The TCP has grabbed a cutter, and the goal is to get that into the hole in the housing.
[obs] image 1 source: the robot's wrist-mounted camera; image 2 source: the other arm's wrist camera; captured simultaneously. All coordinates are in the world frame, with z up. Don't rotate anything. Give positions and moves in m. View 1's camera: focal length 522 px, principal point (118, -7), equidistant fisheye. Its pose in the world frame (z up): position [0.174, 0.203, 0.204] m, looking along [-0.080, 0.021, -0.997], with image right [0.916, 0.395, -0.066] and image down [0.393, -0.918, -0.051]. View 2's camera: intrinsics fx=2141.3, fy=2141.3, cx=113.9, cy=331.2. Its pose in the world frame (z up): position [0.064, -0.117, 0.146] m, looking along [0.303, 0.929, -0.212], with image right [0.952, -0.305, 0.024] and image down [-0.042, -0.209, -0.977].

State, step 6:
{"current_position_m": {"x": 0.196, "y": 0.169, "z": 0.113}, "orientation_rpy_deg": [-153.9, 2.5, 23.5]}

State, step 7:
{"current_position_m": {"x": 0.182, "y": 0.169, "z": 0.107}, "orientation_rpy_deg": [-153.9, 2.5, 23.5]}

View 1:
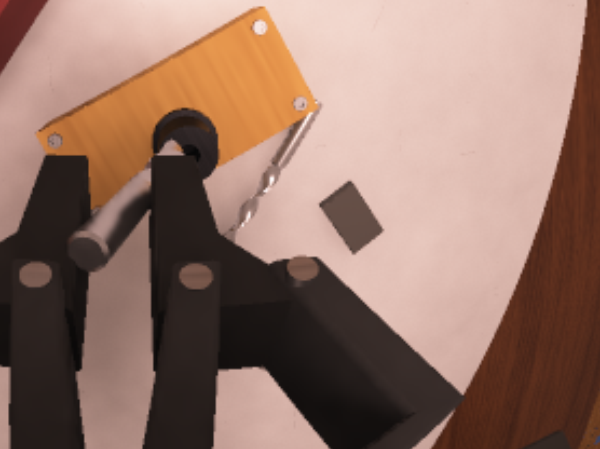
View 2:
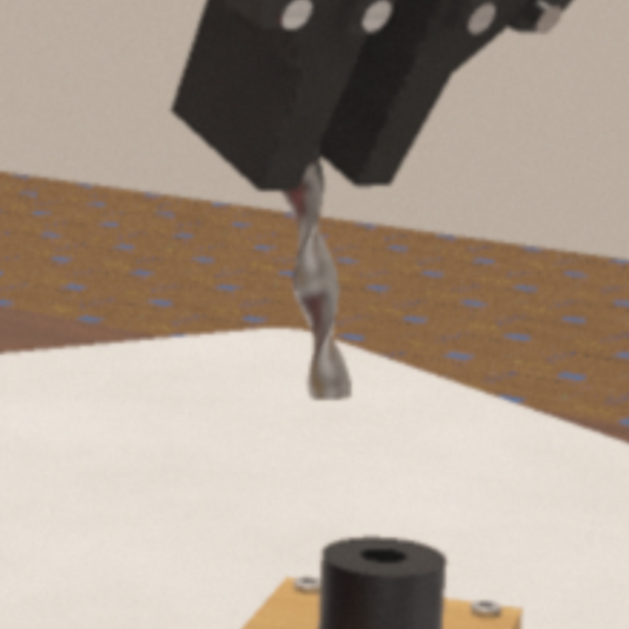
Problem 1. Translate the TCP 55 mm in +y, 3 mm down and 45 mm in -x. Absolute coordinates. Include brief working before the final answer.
Now at {"x": 0.182, "y": 0.169, "z": 0.107}
Move by {"x": -0.045, "y": 0.055, "z": -0.003}
x: 0.182 - 0.045 = 0.137
y: 0.169 + 0.055 = 0.224
z: 0.107 - 0.003 = 0.104
Answer: {"x": 0.137, "y": 0.224, "z": 0.104}
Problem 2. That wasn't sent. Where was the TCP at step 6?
{"x": 0.196, "y": 0.169, "z": 0.113}
